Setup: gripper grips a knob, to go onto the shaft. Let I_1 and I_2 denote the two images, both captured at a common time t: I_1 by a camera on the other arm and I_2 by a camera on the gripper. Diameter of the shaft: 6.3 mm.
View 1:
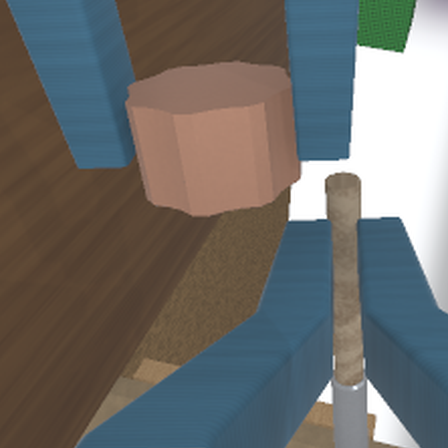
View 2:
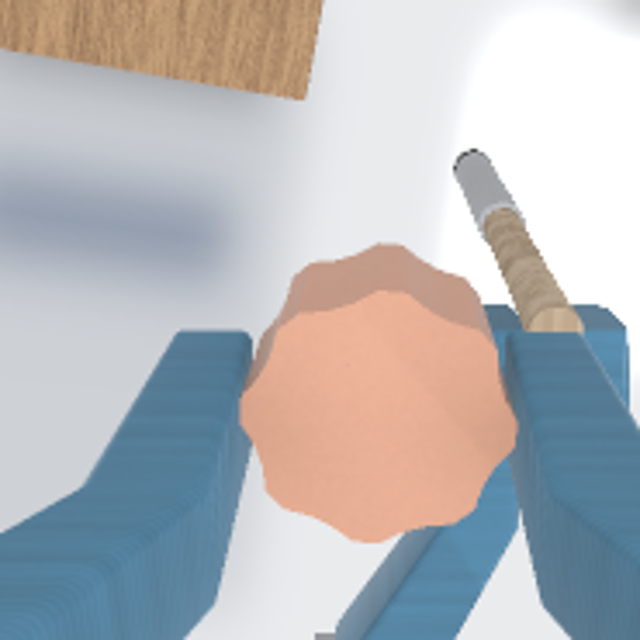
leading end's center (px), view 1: (224, 177)
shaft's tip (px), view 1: (342, 180)
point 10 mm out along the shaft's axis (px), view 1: (341, 127)
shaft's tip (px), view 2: (555, 333)
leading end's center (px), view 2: (378, 355)
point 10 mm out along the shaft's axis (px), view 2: (573, 368)
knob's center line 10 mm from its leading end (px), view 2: (378, 393)
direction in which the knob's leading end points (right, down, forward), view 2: [0.01, -0.29, 0.96]
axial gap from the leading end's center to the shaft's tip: 2.3 mm
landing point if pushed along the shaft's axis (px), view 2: (378, 348)
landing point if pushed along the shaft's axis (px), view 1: (226, 188)
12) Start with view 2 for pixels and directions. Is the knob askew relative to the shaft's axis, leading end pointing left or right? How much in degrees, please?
0.0°
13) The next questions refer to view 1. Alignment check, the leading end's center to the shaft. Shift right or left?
right
